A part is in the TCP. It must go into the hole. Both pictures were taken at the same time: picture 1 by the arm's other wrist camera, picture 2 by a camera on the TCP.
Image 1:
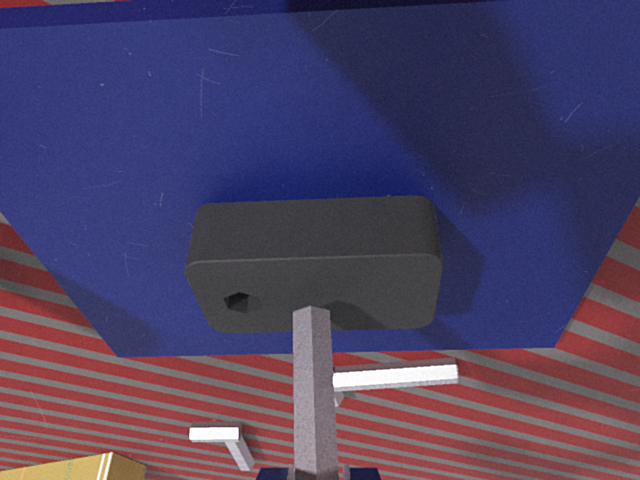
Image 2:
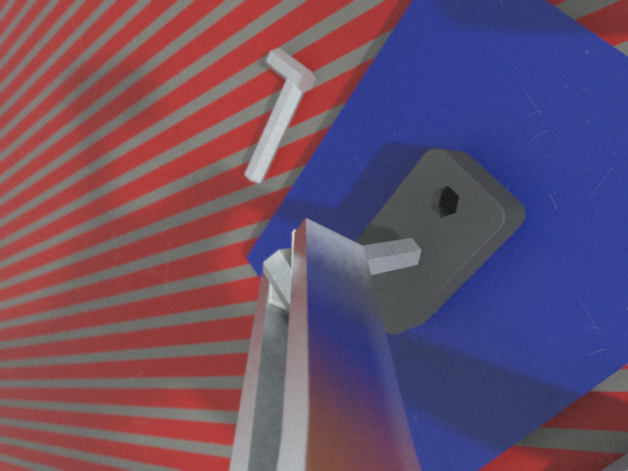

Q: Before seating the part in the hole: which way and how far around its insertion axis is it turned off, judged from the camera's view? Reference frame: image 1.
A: clockwise 3°
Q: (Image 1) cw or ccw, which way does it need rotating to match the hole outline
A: ccw
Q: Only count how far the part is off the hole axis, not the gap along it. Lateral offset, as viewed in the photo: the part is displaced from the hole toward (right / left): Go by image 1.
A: Right
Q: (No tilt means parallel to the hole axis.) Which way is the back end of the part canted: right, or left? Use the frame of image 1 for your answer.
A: It's canted right.
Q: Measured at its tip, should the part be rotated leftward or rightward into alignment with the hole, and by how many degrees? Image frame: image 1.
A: Rightward, 3°
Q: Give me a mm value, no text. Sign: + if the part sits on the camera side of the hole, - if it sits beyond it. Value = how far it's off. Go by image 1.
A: 6.9
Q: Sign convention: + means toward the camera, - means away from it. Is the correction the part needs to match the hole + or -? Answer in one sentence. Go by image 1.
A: The correction is -.
